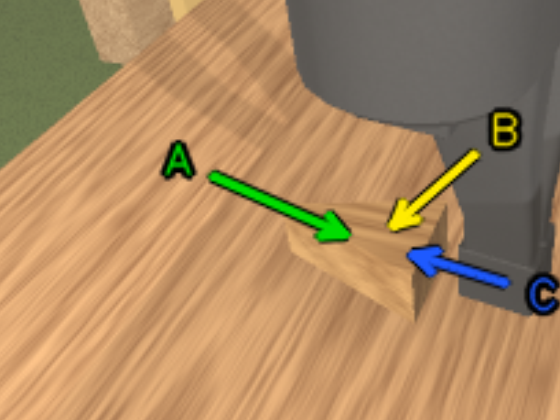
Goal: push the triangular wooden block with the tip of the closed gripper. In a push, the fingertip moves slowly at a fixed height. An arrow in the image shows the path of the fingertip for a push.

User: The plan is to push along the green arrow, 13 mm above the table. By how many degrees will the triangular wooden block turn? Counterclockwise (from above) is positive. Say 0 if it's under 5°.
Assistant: 18
